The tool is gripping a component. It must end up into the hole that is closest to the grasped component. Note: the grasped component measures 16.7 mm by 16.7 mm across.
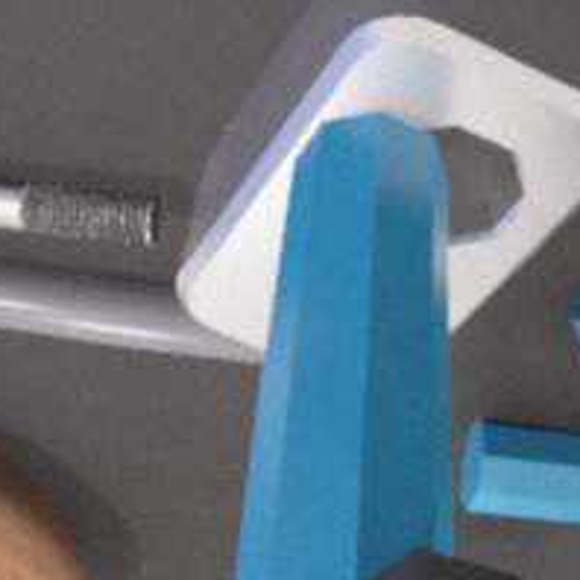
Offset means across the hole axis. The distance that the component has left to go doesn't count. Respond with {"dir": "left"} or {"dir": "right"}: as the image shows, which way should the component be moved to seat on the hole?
{"dir": "right"}

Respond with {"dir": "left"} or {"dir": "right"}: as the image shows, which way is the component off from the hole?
{"dir": "left"}

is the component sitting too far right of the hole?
no

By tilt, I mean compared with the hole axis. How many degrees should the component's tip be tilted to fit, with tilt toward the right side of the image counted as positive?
2°

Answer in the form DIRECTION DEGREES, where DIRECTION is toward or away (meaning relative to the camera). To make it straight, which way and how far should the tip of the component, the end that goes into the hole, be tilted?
toward 4

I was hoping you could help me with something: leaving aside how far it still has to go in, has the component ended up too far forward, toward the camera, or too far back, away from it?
forward

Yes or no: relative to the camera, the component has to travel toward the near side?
No

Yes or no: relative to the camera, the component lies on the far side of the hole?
No
